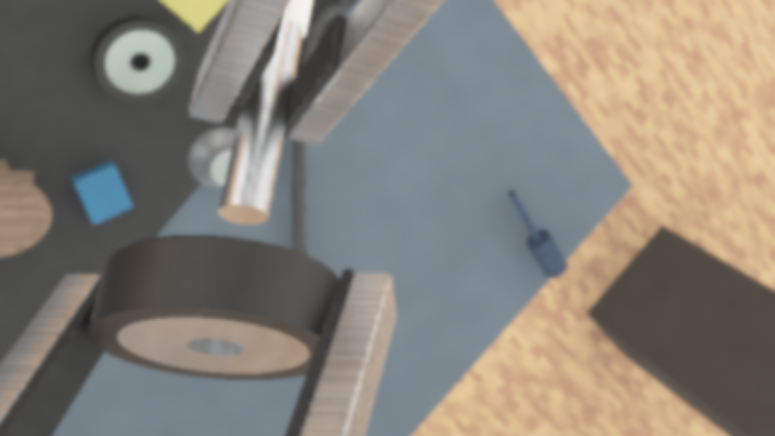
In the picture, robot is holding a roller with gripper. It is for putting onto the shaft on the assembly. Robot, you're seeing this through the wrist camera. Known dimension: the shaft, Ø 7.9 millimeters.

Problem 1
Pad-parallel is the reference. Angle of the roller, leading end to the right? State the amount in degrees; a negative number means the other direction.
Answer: 0
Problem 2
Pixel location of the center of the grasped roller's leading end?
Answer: [229, 277]
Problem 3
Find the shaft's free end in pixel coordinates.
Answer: [243, 214]
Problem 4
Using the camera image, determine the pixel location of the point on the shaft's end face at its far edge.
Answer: [241, 223]
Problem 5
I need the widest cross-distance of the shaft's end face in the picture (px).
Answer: 50 px
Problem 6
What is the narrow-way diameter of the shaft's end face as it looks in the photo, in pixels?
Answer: 19 px
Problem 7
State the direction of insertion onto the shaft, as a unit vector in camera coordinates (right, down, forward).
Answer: [0.00, -0.83, 0.55]
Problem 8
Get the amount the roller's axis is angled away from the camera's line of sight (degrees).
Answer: 71°
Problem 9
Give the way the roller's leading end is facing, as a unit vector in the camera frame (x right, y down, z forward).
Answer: [0.00, -0.84, 0.55]
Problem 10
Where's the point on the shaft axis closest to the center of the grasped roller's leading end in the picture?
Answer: [230, 278]
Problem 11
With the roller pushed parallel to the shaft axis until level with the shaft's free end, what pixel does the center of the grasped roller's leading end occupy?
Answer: [242, 214]
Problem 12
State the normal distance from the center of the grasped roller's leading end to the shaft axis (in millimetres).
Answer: 0.1 mm
